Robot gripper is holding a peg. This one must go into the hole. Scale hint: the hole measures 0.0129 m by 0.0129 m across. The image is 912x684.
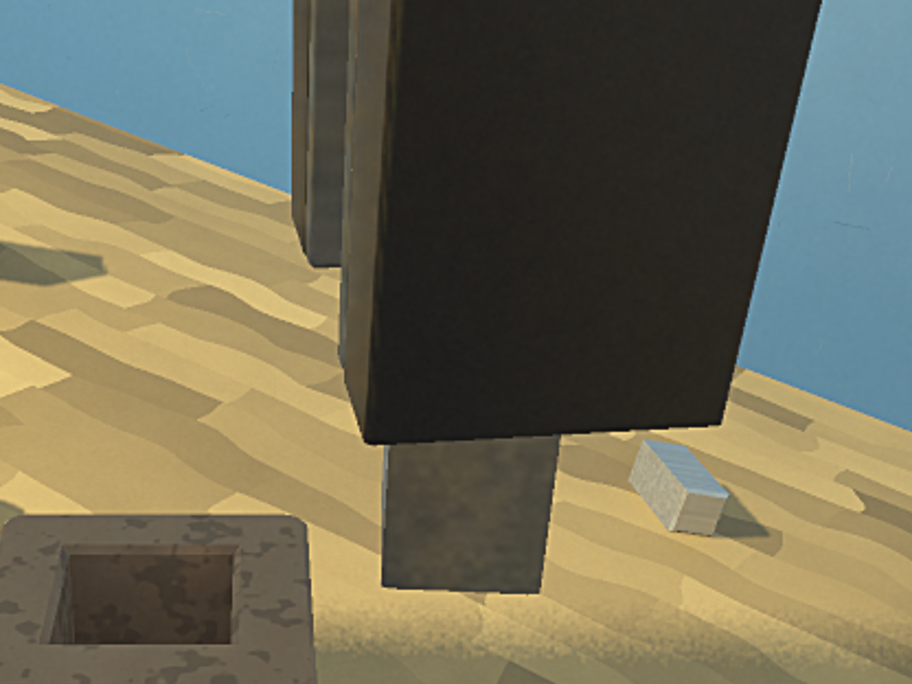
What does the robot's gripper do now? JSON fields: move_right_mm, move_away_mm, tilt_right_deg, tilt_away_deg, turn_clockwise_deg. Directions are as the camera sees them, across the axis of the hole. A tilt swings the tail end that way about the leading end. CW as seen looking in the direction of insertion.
{"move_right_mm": -23.2, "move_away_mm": -2.7, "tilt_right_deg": 0, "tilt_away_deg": 7, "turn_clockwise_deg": -4}

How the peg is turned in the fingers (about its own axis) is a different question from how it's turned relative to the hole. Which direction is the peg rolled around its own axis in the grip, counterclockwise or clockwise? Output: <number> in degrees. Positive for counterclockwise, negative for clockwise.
-10.2

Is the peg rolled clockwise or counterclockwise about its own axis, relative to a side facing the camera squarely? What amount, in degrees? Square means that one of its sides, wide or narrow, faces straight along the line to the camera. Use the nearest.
counterclockwise, 5.4°
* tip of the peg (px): (456, 551)
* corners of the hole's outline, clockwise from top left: (68, 548), (233, 548), (230, 639), (47, 639)
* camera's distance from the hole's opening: 11.1 cm
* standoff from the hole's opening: 2.4 mm
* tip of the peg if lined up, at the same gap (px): (144, 564)
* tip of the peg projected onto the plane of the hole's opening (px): (454, 578)
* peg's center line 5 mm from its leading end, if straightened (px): (460, 492)
